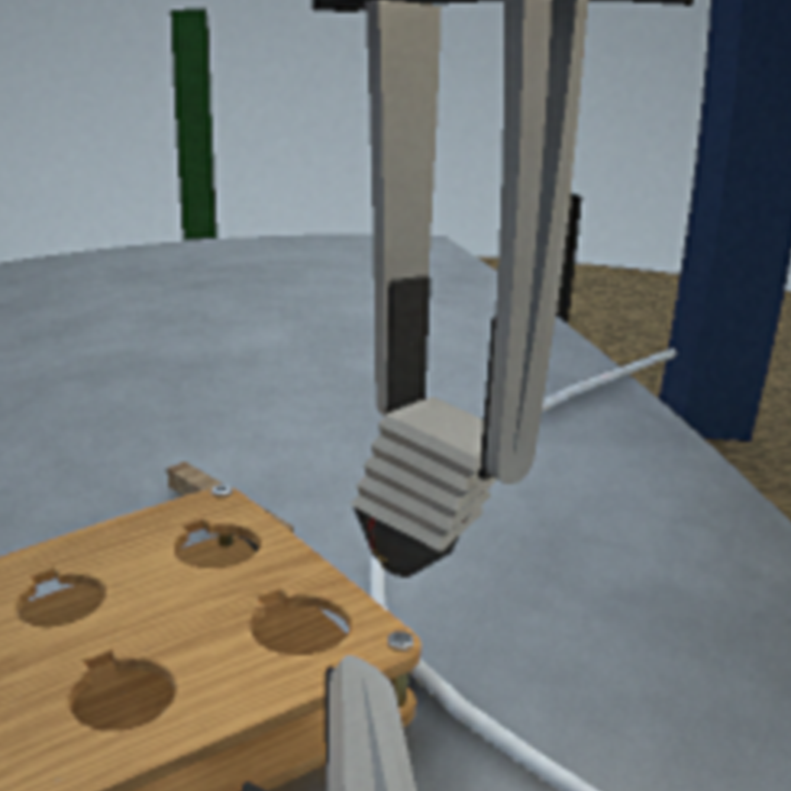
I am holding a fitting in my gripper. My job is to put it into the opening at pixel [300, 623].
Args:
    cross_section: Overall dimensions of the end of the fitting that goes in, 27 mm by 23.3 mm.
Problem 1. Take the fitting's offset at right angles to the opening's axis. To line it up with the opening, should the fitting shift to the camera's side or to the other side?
the camera's side
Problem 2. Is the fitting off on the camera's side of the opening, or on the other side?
the other side
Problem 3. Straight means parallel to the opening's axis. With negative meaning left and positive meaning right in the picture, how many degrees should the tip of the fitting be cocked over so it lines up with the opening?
17°
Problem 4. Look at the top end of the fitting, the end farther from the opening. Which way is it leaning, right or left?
Right
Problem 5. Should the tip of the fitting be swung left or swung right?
It should be swung right.
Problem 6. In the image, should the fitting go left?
Yes
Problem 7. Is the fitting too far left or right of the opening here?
right
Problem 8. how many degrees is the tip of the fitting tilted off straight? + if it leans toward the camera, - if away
+4°
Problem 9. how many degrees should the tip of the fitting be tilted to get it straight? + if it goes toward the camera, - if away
-4°
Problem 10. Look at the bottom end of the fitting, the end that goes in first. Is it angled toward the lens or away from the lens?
toward
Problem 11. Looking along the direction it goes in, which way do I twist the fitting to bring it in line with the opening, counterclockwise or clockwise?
Twist it 29° clockwise.
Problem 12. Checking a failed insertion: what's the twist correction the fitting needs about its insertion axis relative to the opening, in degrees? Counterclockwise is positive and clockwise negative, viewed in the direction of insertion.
-29°
